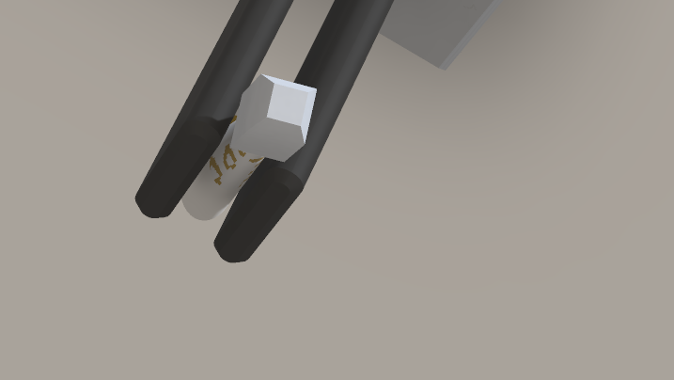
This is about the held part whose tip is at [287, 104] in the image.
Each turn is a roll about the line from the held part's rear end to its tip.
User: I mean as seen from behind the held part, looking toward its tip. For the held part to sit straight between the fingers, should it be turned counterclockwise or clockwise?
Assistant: Counterclockwise
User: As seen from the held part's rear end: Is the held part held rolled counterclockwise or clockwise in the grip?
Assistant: Clockwise
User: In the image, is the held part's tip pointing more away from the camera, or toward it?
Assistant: Toward
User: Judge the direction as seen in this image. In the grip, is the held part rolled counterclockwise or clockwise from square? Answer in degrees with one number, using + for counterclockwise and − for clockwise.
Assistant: 16
